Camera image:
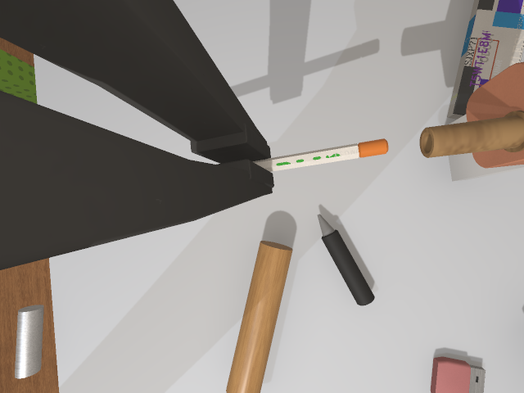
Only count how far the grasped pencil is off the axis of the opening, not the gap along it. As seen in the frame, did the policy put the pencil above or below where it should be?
Above

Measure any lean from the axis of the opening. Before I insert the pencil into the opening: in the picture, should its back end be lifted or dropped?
Lifted

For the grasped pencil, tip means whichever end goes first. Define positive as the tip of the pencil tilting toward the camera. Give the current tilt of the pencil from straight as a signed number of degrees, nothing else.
7

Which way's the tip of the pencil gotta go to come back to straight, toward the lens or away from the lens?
Away

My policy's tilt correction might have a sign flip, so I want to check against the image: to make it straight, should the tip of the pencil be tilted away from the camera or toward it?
The tip should be tilted away from the camera.
